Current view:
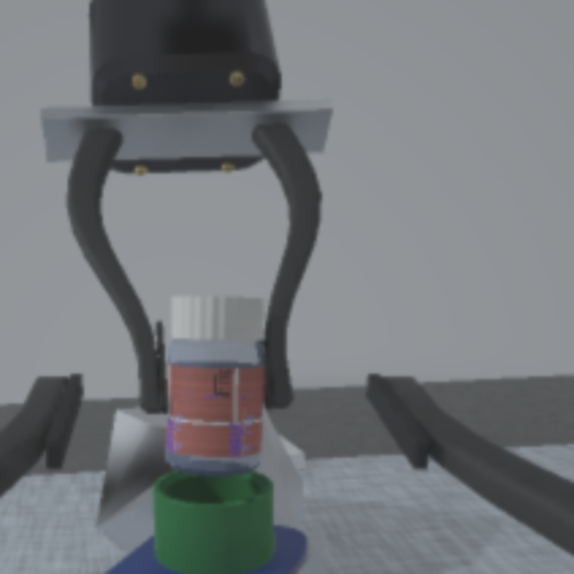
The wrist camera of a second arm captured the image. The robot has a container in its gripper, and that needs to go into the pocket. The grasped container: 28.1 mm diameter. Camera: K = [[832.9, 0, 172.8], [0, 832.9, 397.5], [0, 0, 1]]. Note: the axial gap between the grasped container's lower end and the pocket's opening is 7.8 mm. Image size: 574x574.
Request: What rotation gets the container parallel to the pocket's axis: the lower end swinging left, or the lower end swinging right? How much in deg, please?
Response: right, 3°
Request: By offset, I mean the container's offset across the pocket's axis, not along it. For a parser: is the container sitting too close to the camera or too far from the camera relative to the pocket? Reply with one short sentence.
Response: It is too close to the camera.
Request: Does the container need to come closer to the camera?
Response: No.
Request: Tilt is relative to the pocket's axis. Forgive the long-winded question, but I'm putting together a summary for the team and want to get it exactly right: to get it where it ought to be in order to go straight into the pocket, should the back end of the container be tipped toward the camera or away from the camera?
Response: Toward
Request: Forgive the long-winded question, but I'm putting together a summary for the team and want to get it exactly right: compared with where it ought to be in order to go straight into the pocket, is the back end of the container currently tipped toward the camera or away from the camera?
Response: Away
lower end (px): (213,467)
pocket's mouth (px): (212,484)
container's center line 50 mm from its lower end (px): (217,299)
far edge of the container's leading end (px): (213,460)
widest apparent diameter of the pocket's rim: 97 px
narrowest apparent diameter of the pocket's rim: 32 px
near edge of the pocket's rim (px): (213,501)
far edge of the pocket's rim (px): (212,469)
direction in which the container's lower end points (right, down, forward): [-0.02, 0.99, 0.11]
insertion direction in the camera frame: [0.03, 0.97, 0.23]
